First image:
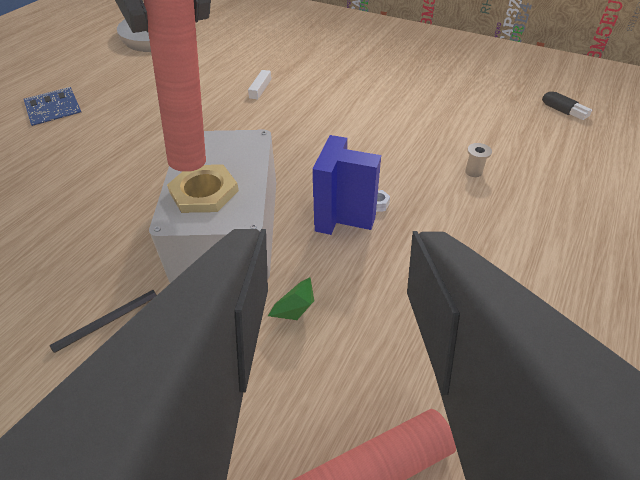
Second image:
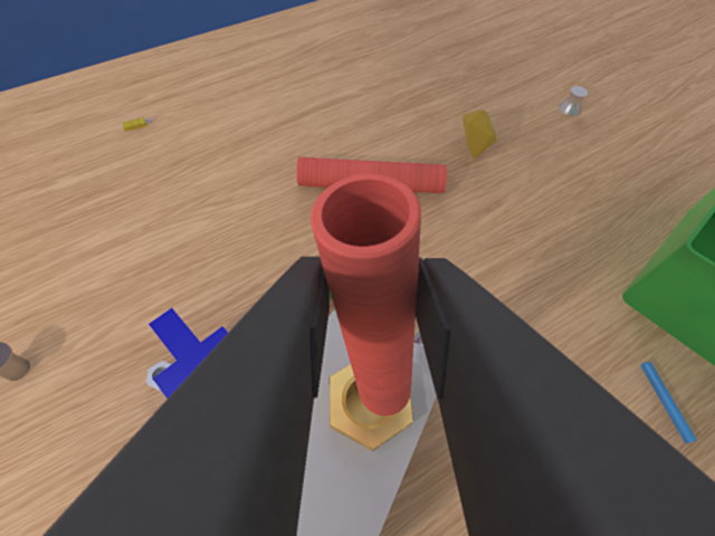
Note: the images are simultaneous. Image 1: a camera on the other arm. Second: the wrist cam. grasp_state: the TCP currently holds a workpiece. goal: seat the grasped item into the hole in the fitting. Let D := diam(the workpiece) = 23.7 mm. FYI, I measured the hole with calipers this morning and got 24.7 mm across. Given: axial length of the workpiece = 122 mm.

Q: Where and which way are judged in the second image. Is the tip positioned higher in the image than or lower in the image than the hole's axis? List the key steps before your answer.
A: Tip at (384, 389), hole at (370, 398)
Gap along the axis ≈ 20.5 mm
Pushed straight in, it lands at (381, 400)
Its miss has a component of 2.1 px toward the bottom of the picture
Scale that way ≈ 2.04 px/mm
Offset = 2.1 / 2.04 = 1.0 mm
=> Lower

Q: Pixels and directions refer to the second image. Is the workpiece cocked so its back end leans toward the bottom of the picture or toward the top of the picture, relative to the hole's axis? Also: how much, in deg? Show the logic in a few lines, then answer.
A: Tip at (384, 389)
50 mm back along its center line: (380, 345)
If it were straight, that would be at (396, 350)
The difference has a component of 4.7 px toward the top of the picture
At about 2.68 px/mm, that's 4.7 / 2.68 = 1.8 mm
Its back end leans asin(1.8 / 50) = 2° that way, so its tip points toward the bottom of the picture
=> 2° up

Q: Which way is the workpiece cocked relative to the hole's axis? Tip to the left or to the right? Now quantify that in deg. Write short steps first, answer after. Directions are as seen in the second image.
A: Tip at (384, 389)
50 mm back along its center line: (380, 345)
If it were straight, that would be at (396, 350)
The difference has a component of 16.6 px to the left
At about 2.81 px/mm, that's 16.6 / 2.81 = 5.9 mm
Its back end leans asin(5.9 / 50) = 7° that way, so its tip points to the right
=> 7° right

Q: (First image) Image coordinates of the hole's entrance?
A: (202, 183)

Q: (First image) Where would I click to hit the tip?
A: (186, 160)

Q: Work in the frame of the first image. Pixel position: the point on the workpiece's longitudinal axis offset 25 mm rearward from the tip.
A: (182, 125)

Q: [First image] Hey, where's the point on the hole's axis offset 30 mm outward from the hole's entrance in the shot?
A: (192, 146)

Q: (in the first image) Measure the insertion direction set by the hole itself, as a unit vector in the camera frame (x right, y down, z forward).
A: [0.01, 0.68, 0.73]

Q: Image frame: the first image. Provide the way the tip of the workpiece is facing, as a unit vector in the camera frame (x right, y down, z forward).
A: [-0.11, 0.70, 0.71]

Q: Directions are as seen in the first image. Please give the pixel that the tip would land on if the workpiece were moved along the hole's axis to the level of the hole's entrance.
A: (193, 185)

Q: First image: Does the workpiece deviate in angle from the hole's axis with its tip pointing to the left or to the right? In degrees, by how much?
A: 7° left

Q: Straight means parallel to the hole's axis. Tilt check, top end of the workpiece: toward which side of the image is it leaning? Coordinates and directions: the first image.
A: Right
